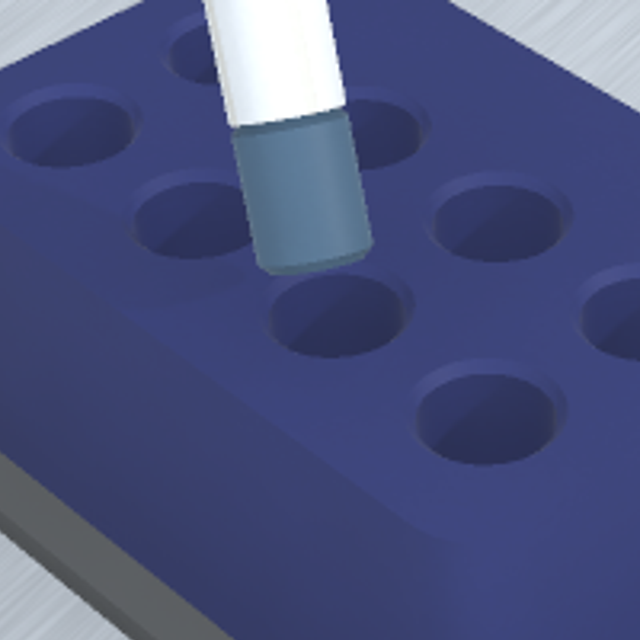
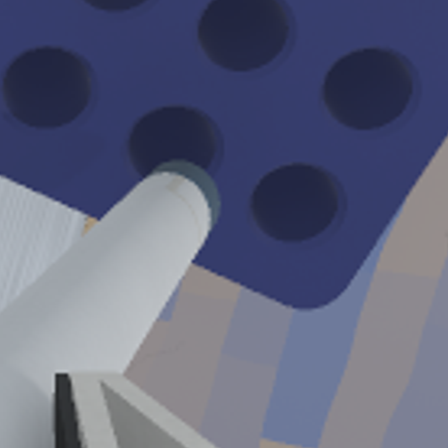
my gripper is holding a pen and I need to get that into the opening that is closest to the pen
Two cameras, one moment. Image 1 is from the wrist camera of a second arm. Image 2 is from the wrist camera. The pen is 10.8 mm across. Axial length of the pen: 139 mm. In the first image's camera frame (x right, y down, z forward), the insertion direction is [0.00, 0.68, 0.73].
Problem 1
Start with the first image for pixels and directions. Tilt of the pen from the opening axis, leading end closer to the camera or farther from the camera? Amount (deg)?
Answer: closer, 30°
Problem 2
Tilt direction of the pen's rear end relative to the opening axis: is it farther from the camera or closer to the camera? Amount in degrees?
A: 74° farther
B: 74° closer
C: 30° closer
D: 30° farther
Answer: D
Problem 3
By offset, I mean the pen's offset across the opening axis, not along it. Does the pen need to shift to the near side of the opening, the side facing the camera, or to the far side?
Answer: far
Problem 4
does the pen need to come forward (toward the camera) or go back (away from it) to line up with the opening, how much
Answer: back, 3 mm
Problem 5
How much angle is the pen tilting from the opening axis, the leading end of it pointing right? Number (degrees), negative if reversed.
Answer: 7
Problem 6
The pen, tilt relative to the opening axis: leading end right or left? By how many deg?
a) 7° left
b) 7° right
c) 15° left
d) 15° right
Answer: b
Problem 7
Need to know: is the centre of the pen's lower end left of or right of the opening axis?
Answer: left
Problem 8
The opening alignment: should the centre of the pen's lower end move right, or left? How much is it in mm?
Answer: right, 1 mm
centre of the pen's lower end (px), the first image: (317, 265)
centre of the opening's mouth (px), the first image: (336, 307)
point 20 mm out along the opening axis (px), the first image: (322, 130)
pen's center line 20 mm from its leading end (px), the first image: (274, 46)
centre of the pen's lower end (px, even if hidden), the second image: (182, 199)
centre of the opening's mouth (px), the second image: (173, 150)
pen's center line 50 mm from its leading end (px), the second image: (124, 269)
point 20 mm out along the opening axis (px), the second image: (202, 233)
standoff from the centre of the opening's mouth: 7 mm
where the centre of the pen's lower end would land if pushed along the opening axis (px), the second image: (172, 170)
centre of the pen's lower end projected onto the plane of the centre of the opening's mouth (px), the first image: (322, 327)
